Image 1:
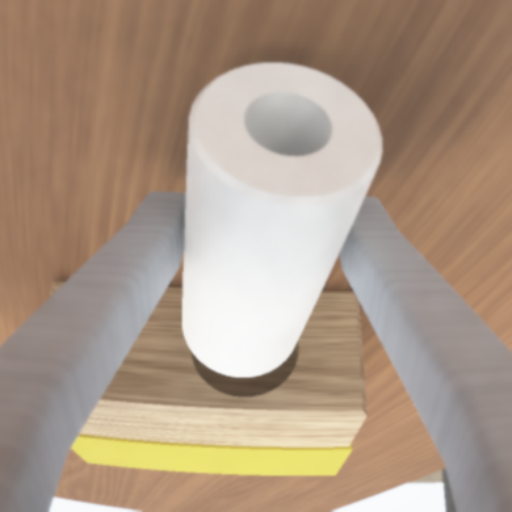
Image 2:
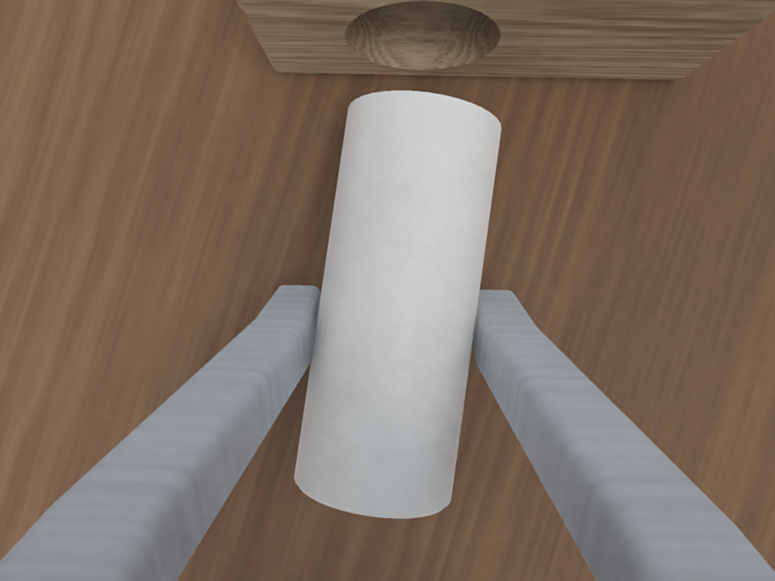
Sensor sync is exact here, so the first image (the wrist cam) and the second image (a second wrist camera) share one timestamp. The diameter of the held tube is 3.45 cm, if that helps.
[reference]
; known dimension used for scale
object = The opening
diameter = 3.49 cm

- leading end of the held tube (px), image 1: x=241, y=321
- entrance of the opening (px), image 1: x=244, y=346
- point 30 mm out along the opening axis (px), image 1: x=243, y=301
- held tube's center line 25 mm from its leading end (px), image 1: x=250, y=281
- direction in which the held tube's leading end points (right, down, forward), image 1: [-0.12, 0.60, 0.79]
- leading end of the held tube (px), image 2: x=424, y=122
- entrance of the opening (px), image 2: x=422, y=39
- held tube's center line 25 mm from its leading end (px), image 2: x=408, y=231
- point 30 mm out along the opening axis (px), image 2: x=418, y=172
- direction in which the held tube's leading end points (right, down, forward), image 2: [0.14, -0.99, 0.04]
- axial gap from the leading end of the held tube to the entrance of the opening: 18.7 mm
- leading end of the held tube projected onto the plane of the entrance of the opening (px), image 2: x=425, y=39
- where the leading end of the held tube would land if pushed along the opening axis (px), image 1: x=242, y=348
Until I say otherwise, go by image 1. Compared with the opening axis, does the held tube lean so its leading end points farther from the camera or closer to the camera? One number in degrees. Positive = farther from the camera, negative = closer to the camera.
3
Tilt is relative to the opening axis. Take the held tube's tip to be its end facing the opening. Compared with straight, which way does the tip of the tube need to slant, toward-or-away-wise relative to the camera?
Toward the camera
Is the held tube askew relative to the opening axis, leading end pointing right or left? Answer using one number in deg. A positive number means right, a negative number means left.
-7
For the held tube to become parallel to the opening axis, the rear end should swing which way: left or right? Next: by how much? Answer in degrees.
7° left
